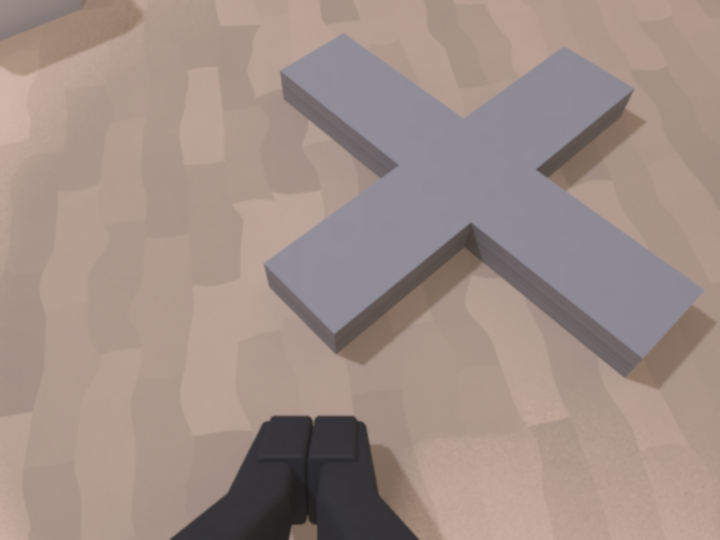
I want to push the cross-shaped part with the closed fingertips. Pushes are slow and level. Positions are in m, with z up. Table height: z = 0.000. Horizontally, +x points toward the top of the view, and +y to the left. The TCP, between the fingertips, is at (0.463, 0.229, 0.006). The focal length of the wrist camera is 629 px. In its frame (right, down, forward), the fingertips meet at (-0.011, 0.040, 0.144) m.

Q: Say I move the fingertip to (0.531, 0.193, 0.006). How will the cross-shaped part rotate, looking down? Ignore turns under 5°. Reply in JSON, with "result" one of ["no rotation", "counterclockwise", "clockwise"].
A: {"result": "clockwise"}
